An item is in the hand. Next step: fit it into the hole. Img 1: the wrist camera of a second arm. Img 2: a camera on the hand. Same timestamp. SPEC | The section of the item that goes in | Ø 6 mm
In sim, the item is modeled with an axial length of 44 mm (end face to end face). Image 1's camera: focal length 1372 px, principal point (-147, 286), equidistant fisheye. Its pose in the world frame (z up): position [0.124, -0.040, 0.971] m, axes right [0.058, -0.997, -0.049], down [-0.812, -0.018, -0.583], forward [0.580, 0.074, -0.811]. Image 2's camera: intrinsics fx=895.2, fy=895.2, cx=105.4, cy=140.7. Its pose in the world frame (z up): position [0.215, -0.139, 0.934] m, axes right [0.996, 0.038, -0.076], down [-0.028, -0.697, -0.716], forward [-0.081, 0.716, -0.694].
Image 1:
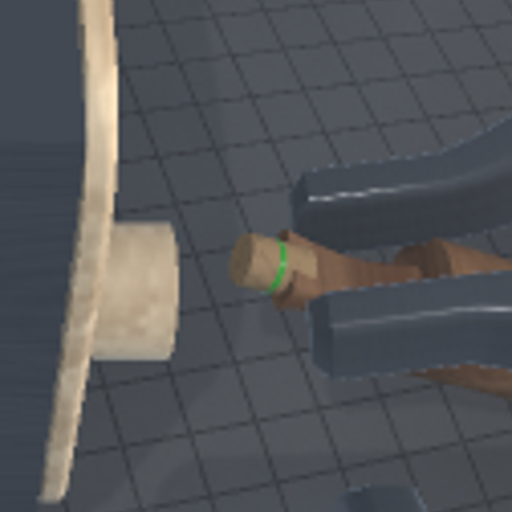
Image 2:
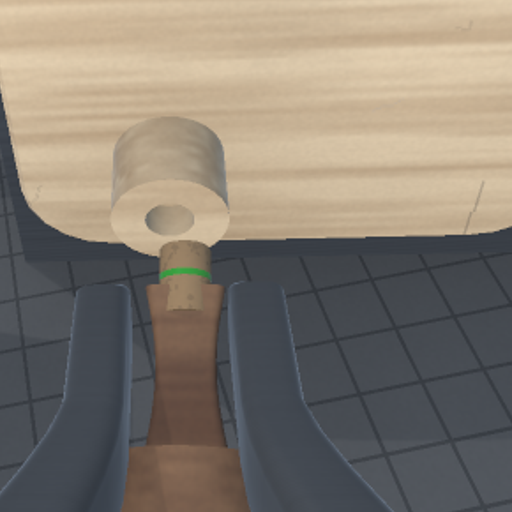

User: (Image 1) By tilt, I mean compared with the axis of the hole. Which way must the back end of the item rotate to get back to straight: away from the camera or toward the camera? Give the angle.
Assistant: Toward the camera, 14°
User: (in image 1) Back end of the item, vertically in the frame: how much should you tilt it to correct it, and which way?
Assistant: 12°, up
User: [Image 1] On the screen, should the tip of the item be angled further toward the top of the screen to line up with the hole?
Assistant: No
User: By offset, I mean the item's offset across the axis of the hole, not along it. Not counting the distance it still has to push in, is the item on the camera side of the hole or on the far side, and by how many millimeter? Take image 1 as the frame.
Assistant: On the camera side, 2.2 mm.
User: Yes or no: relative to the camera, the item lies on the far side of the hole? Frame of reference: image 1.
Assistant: No
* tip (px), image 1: (241, 258)
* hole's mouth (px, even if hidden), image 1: (167, 291)
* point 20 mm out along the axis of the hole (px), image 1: (337, 294)
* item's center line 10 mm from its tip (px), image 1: (317, 278)
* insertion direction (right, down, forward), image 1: [-1.00, -0.02, 0.07]
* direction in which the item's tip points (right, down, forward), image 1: [-0.96, -0.22, -0.17]
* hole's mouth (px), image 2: (169, 220)
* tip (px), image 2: (185, 248)
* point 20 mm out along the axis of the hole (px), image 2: (172, 355)
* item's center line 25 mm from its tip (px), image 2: (186, 471)
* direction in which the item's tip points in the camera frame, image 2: [0.03, -0.89, 0.46]
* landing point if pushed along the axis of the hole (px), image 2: (183, 198)
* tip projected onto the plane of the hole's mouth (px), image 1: (170, 257)
